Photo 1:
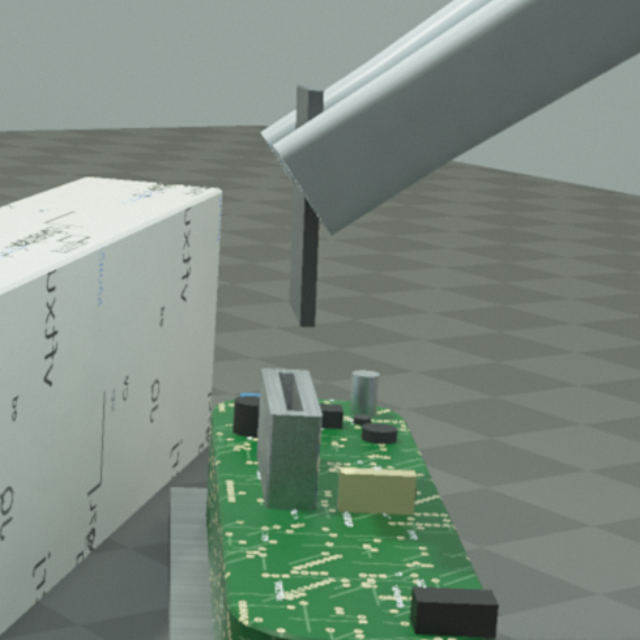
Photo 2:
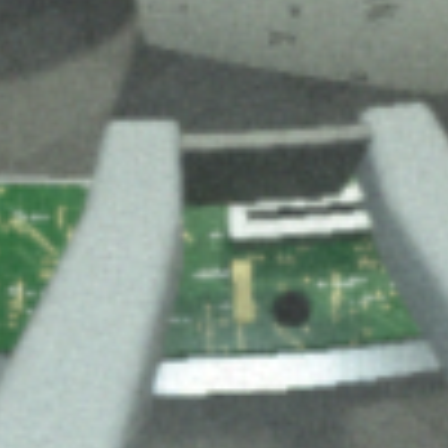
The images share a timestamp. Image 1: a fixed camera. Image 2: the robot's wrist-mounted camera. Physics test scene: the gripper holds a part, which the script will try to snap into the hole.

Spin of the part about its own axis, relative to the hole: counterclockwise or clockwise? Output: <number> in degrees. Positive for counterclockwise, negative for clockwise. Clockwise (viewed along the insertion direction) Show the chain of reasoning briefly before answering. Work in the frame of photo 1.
Across its bottom, its midline runs from (294, 315) to (309, 315)
Matched to the hole, that would run from (294, 315) to (309, 315)
So it's rolled about 0°
Answer: 0
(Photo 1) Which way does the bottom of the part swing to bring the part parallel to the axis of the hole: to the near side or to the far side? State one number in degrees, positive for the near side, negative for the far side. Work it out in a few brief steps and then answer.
If it were straight, the part would be seen about 79° from end-on
It's seen about 82° from end-on
Its back end leans 82 - 79 = 3° to the far side, so its bottom points to the near side
Answer: -3
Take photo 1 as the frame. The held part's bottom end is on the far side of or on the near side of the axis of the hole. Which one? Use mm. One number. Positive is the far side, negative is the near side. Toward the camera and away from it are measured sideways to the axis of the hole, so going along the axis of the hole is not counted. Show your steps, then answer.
Photo 1: bottom at (301, 315), hole at (290, 391)
Photo 2: bottom at (260, 198), hole at (320, 210)
Let g be the gap along the axis, d the offset away from photo 1's camera, and s the offset to the right in photo 1
s ≈ 0.9 mm
In photo 1 it looks 10.8 mm out along the axis: 0.97 g + 0.23 d = 10.8
In photo 2 it looks -9.3 mm across the axis (right is positive): 0.96 d + 0.28 s = -9.3
Solving: g = 13.5 mm, d = -10.0 mm
Answer: -10.0
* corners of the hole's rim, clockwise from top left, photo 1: (278, 372), (293, 373), (304, 411), (287, 410)
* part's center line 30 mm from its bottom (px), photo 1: (309, 101)
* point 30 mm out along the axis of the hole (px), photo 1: (303, 189)
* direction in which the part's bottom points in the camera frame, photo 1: [-0.03, 0.99, 0.16]
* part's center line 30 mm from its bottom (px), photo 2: (276, 142)
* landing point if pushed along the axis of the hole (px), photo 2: (259, 216)
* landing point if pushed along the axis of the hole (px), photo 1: (295, 407)
